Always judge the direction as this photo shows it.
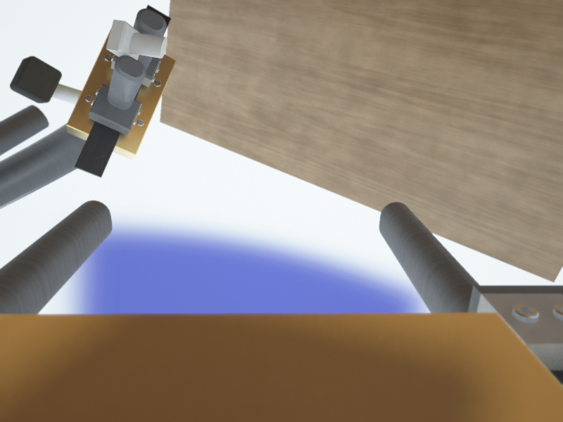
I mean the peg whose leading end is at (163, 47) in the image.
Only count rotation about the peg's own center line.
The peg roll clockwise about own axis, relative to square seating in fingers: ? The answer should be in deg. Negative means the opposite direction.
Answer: -10.2

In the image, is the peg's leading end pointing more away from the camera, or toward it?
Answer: toward
